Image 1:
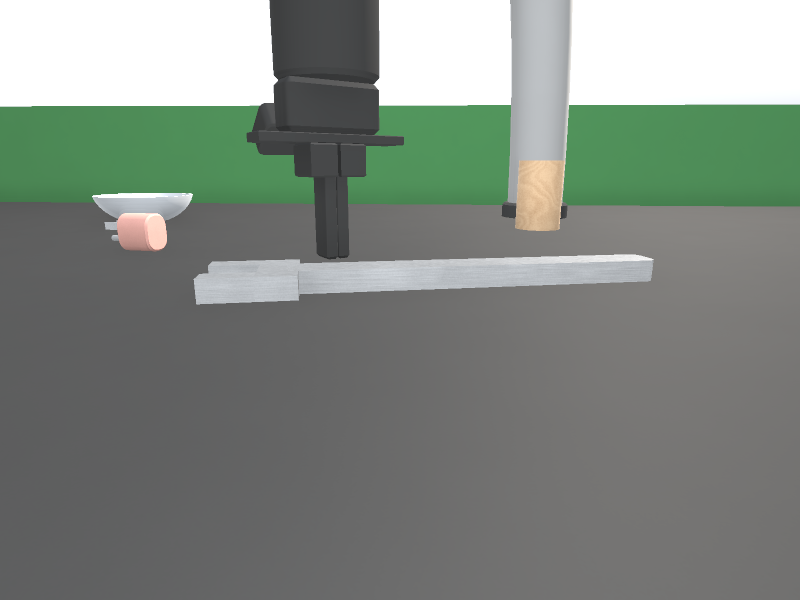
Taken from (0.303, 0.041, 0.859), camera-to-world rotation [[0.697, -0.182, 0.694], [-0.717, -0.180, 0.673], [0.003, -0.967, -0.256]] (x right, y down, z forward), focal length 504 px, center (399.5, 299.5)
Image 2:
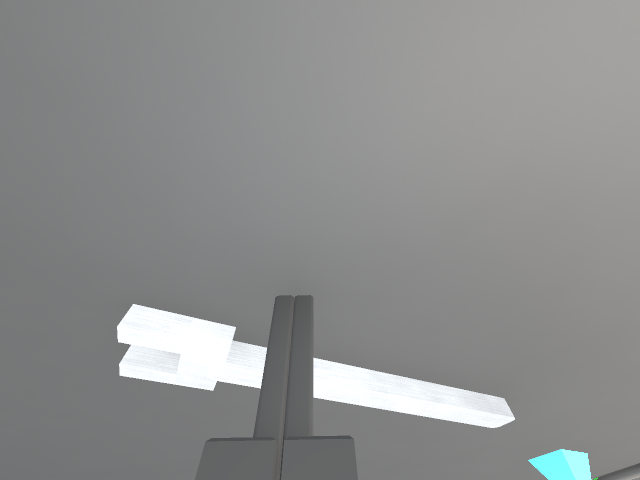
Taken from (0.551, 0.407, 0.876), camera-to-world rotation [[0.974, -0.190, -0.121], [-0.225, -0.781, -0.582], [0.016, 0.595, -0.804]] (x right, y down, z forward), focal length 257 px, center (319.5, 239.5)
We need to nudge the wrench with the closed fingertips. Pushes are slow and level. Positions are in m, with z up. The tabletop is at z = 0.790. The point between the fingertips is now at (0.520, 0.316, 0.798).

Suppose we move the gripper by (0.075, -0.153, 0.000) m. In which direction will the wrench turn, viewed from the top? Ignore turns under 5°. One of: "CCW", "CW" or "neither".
CW

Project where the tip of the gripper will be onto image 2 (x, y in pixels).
(442, 414)

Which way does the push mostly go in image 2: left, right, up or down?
right

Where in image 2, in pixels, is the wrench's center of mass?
(333, 381)

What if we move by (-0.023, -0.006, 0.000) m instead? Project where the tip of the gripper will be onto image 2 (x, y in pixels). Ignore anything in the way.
(254, 322)
